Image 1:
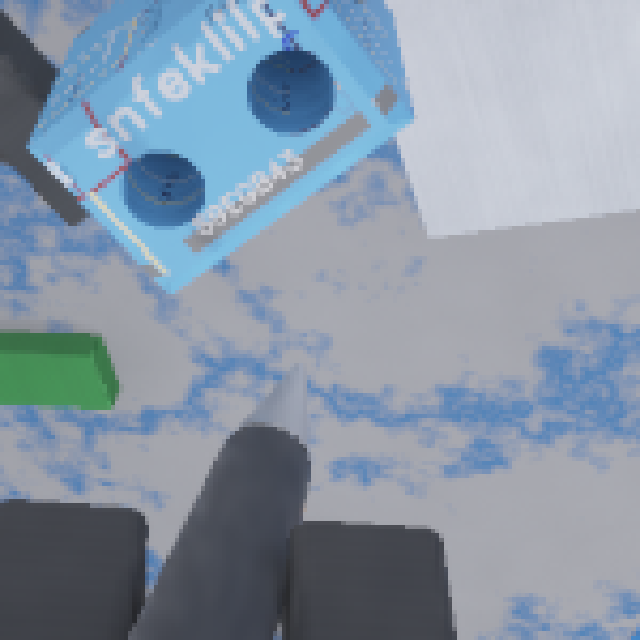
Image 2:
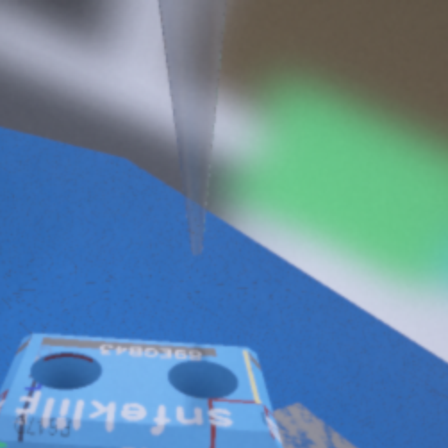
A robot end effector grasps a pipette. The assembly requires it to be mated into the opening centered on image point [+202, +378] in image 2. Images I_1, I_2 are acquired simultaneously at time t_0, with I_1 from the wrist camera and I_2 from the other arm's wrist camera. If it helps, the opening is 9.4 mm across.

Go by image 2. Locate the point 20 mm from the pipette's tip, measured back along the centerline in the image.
(194, 121)

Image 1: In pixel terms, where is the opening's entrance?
(163, 190)

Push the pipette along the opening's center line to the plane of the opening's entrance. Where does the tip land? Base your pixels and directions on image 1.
(298, 331)

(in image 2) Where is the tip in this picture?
(196, 252)

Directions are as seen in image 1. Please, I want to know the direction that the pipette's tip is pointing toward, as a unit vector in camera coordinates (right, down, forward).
[0.10, -0.26, 0.96]

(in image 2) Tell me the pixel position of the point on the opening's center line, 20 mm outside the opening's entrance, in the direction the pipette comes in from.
(226, 223)

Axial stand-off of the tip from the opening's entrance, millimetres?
8.5 mm

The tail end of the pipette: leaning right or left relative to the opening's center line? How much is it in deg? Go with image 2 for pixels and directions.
6° left

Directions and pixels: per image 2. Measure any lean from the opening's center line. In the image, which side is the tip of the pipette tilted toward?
Right

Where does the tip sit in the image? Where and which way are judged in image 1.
(299, 369)

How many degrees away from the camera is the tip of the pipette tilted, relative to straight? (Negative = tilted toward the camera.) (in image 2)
20°

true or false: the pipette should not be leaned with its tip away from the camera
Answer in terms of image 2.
true

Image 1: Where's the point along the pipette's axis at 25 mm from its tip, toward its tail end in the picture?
(278, 429)

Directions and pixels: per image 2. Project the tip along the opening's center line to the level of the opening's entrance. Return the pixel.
(190, 301)

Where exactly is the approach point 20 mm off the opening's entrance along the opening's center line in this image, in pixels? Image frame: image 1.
(146, 278)

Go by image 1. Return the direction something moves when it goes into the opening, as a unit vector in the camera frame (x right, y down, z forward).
[0.01, -0.58, 0.82]

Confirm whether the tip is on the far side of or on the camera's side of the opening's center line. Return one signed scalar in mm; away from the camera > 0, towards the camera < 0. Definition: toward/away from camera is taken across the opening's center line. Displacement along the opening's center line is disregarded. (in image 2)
+23.4

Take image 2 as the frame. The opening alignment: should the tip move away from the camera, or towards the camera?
towards

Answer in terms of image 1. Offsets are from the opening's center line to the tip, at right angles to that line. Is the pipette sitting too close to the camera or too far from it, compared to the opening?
Too far
